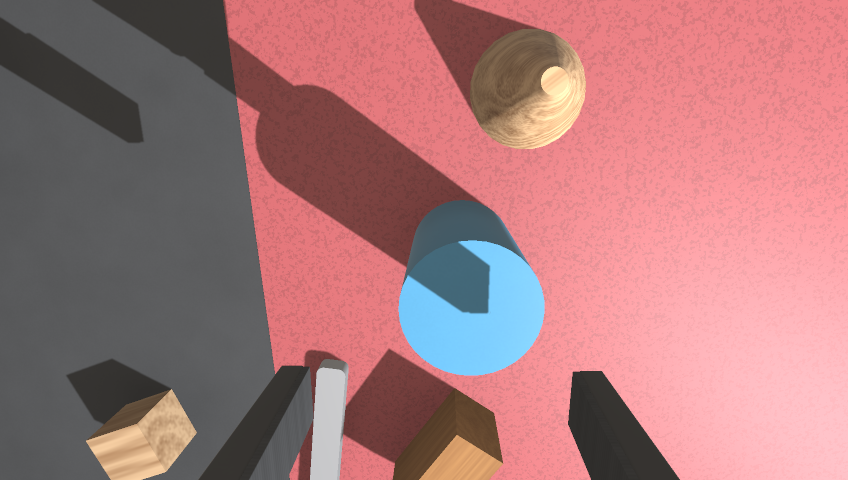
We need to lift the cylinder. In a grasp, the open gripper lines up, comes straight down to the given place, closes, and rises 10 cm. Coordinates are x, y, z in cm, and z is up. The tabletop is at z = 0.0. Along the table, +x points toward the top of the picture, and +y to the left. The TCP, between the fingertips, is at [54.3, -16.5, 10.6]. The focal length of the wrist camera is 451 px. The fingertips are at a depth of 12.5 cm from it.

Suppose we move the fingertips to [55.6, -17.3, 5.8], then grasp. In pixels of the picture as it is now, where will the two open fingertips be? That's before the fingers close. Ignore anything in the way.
[369, 287] and [561, 289]

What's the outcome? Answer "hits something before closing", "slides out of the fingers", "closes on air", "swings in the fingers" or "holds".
holds
